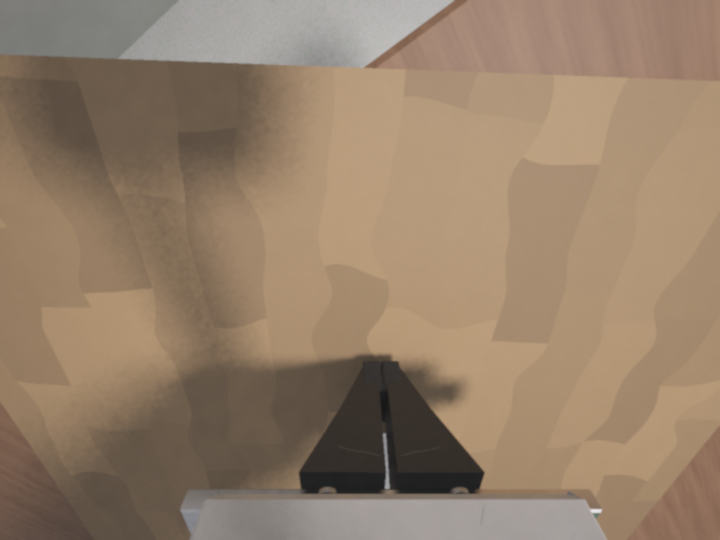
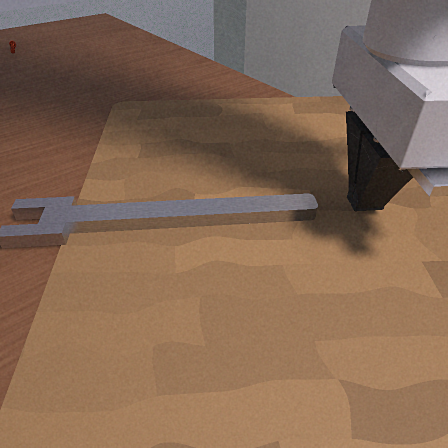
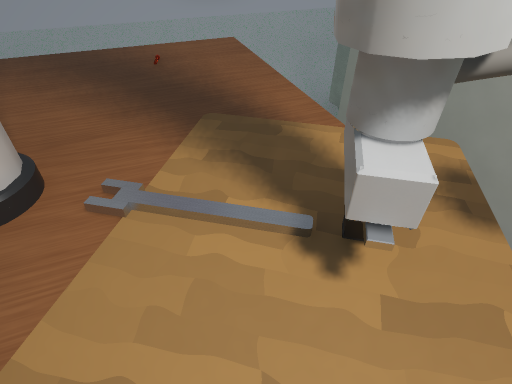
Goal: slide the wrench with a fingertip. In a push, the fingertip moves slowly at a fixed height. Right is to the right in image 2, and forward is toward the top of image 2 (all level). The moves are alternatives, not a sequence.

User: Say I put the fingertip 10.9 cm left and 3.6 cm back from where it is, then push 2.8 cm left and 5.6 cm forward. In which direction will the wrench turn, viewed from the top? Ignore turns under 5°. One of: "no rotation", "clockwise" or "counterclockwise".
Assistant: counterclockwise

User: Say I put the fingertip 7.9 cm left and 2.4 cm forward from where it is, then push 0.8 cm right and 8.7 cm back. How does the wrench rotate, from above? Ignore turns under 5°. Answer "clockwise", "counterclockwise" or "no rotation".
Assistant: clockwise

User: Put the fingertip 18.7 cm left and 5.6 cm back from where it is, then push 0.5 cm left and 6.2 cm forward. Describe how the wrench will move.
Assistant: It slides, and turns clockwise by about 25° (seen from above).
